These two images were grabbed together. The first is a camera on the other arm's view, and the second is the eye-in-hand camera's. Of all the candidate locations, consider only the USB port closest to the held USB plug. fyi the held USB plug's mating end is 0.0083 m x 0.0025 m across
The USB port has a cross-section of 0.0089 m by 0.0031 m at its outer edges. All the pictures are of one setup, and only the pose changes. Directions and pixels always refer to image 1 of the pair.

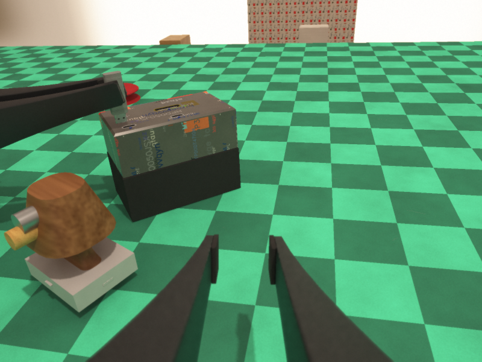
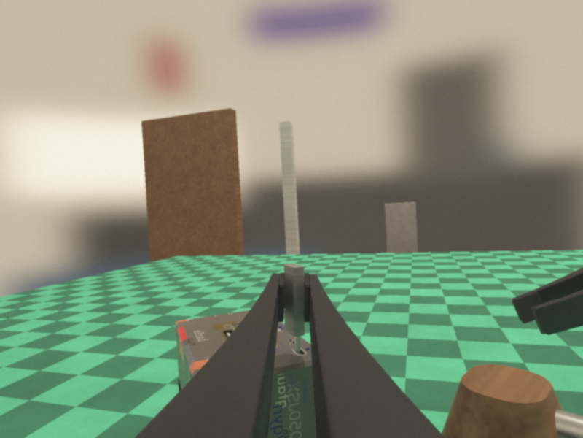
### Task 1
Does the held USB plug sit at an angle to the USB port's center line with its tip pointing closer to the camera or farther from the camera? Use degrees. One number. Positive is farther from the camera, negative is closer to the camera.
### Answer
+2.5
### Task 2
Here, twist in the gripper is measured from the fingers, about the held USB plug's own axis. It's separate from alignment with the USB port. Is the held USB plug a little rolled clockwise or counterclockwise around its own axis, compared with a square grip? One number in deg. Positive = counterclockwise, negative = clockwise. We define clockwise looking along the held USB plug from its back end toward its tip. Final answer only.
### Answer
+23.9
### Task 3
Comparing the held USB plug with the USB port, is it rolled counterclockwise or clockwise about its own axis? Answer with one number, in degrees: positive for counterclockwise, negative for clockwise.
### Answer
+2.0
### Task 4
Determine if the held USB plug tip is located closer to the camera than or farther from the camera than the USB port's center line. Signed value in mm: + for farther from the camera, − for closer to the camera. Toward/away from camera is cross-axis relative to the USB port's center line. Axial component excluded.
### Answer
+2.6
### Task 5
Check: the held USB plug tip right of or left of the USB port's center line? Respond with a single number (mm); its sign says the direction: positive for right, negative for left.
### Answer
-4.5

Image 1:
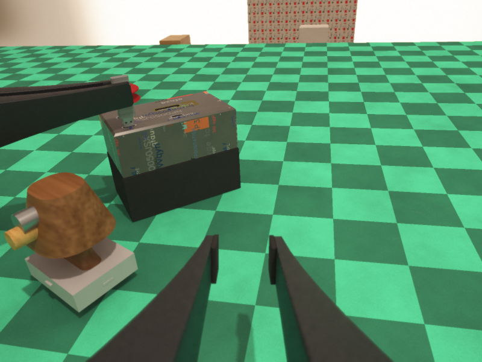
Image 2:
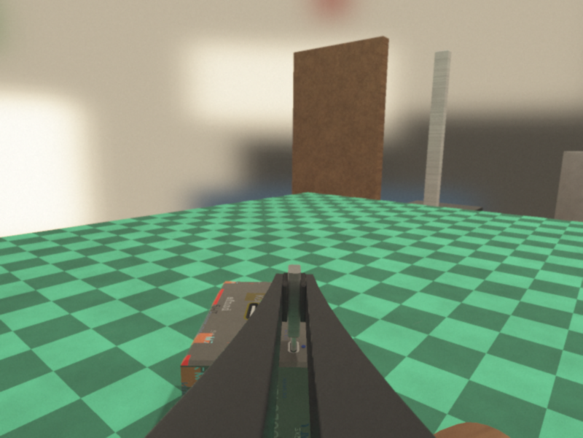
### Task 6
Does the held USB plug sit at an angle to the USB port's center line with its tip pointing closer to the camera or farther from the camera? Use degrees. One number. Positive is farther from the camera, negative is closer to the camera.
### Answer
0.0
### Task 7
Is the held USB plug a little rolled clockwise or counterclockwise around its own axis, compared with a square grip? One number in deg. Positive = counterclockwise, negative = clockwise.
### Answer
0.0
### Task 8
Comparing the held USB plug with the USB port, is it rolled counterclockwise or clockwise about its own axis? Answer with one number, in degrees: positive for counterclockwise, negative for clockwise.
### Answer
0.0
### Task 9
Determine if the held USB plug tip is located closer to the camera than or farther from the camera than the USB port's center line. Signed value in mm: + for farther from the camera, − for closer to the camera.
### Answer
0.0
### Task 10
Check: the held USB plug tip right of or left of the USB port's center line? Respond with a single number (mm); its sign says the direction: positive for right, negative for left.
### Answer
0.0

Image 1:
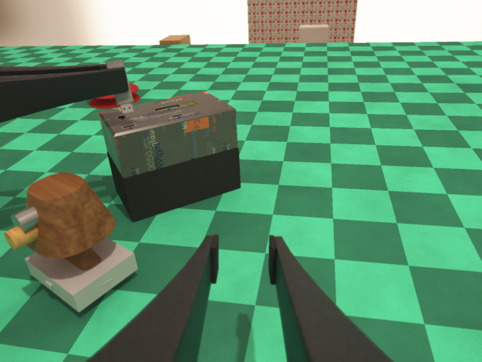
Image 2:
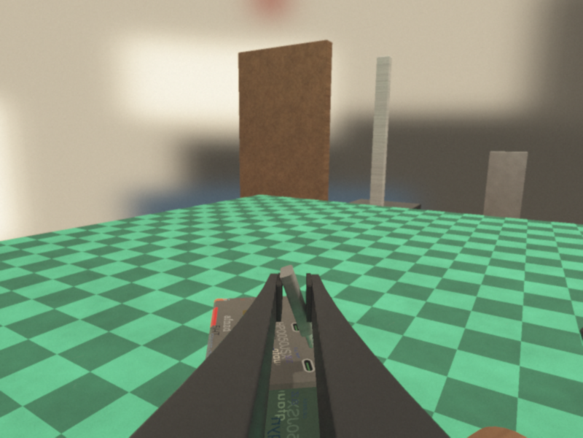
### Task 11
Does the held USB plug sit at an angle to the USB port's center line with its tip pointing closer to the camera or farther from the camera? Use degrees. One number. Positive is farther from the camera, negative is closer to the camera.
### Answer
-18.5
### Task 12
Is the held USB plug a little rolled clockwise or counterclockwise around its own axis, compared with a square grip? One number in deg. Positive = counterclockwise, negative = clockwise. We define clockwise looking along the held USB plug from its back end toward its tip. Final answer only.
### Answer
+0.7
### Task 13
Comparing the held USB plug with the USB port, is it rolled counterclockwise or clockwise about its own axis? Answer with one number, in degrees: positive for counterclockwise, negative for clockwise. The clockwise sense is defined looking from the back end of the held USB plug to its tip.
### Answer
-8.2
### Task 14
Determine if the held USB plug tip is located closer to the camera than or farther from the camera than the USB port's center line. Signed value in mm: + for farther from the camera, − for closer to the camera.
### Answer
-1.2
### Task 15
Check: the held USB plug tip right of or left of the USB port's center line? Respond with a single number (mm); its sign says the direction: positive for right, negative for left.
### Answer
+1.2

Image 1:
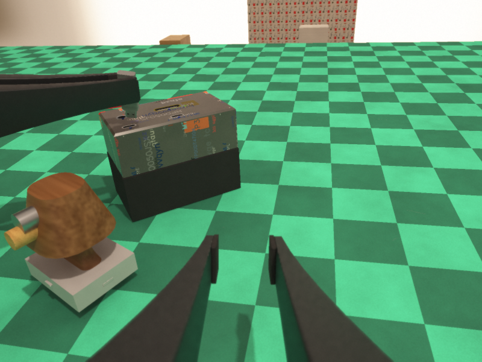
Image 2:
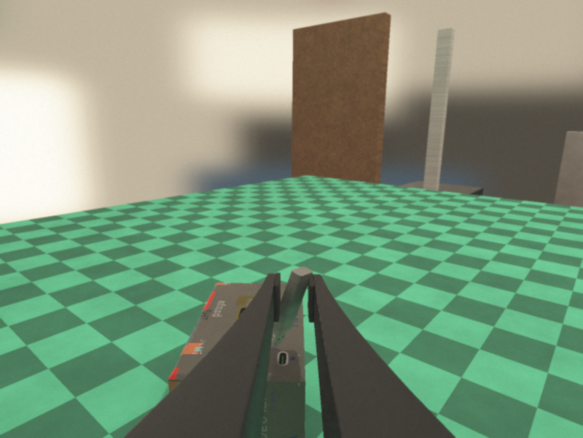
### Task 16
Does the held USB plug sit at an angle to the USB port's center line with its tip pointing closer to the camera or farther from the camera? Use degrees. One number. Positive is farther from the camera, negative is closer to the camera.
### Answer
+17.5
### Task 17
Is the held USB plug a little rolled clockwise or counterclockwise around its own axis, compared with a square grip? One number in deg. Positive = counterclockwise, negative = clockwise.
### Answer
-31.5
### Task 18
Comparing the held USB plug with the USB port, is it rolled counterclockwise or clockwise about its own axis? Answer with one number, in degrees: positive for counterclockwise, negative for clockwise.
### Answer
-31.5
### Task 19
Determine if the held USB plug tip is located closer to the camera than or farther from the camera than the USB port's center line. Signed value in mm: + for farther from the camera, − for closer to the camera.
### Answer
+3.5
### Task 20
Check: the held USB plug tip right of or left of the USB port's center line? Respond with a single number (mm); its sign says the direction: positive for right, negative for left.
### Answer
+3.0
